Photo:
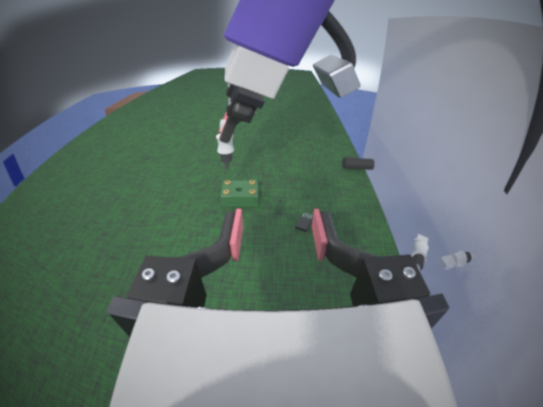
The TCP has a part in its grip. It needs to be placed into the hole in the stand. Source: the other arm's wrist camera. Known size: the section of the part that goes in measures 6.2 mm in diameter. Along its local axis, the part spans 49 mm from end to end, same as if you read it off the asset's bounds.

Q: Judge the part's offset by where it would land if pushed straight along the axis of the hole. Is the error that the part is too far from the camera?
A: Yes
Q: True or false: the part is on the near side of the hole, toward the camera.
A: False
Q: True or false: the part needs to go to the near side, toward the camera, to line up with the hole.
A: True
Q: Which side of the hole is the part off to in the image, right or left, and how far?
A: Left, 11 mm
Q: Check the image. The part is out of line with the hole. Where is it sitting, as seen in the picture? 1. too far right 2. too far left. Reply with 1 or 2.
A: 2
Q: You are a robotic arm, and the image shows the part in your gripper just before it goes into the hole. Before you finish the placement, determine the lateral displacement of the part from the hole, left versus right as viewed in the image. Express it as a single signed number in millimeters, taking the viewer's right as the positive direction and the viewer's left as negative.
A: -11 mm
